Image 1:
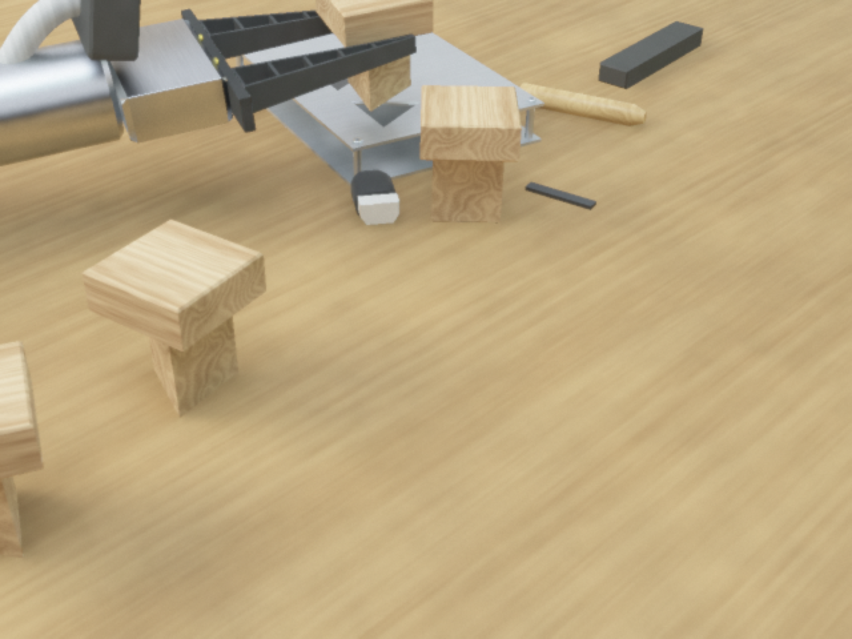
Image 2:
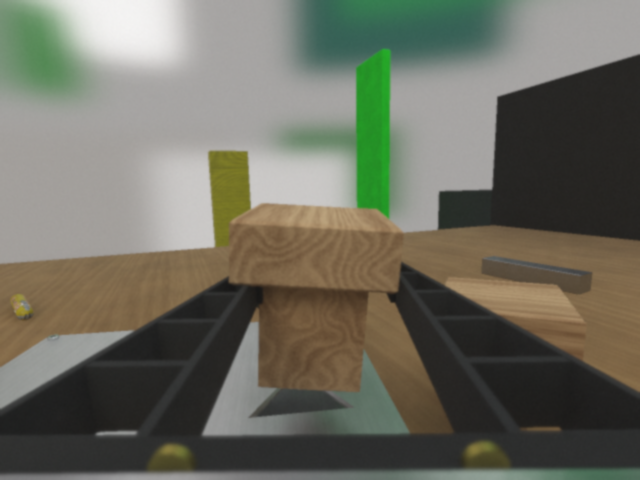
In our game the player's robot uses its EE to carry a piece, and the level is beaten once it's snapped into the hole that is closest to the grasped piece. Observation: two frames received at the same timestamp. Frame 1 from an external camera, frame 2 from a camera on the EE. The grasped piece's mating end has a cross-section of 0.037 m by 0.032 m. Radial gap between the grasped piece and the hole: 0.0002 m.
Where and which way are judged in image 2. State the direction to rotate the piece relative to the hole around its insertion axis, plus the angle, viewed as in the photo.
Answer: counterclockwise, 8°
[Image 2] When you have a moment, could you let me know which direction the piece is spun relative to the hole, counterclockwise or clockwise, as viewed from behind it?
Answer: Clockwise
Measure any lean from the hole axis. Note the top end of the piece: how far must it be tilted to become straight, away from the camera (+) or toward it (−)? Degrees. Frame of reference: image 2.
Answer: 4°
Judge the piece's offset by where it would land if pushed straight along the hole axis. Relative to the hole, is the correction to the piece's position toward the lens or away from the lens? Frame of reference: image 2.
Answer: Away from the lens
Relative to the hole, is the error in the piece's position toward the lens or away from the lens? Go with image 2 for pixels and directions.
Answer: Toward the lens
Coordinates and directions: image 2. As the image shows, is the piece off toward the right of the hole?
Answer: Yes
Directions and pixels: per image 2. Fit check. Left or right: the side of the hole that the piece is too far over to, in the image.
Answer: Right
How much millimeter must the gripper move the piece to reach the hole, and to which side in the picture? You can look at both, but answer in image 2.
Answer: 4.2 mm to the left
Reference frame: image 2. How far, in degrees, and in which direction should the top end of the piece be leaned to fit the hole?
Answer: 4° to the left
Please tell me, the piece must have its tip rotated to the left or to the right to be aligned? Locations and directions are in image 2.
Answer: To the right.
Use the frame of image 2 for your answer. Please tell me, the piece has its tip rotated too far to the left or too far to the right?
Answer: Too far to the left.
